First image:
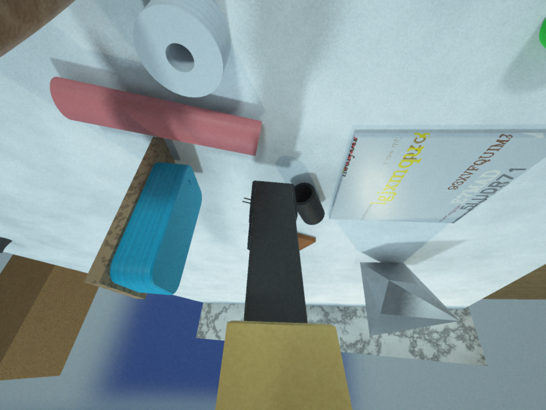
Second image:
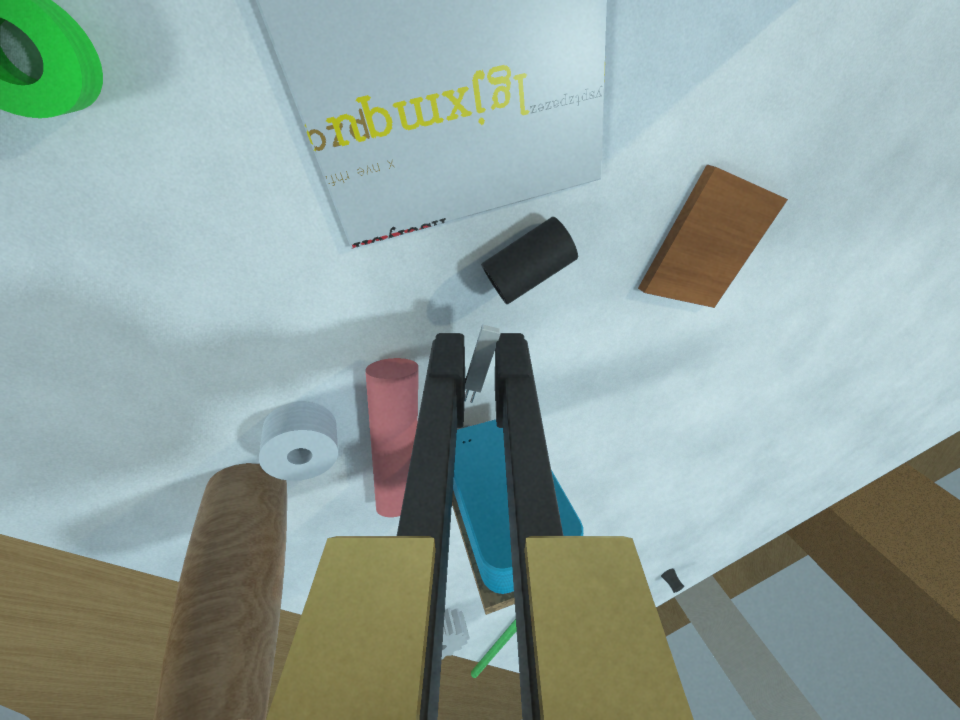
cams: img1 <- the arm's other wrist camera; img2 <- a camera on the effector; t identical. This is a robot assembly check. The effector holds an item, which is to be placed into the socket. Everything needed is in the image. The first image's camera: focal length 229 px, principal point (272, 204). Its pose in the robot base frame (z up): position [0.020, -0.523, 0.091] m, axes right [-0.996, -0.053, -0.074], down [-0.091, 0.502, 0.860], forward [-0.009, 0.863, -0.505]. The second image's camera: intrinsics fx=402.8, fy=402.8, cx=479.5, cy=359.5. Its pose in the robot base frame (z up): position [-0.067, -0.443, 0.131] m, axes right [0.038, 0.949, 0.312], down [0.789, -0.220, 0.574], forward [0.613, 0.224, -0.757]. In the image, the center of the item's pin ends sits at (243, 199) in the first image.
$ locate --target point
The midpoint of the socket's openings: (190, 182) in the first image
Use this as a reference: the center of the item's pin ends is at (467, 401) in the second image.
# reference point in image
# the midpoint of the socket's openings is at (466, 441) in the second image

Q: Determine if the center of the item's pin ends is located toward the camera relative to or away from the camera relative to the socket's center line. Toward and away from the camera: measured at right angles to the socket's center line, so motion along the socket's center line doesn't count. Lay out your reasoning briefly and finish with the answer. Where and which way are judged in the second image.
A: The second image: tip at (467, 401), socket at (466, 441)
The first image: tip at (243, 199), socket at (190, 182)
Let g be the gap along the axis, d the offset away from the second image's camera, and s the offset to the right in the second image
s ≈ 1.7 mm
In the second image it looks 14.0 mm out along the axis: 0.66 g + 0.76 d - 0.01 s = 14.0
In the first image it looks 27.1 mm out along the axis: 0.94 g + 0.25 d + 0.23 s = 27.1
Solving: g = 30.6 mm, d = -8.1 mm
Answer: Toward
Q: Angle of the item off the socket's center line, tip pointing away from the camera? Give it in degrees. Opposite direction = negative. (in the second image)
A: -5
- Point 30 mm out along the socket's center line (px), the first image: (244, 187)
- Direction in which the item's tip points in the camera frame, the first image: [-0.93, -0.24, -0.28]
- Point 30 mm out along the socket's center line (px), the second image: (462, 388)
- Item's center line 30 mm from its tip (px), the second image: (490, 330)
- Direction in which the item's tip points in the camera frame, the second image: [-0.26, 0.82, 0.51]
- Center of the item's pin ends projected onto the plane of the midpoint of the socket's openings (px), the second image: (472, 455)
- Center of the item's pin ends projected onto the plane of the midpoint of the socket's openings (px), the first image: (186, 194)
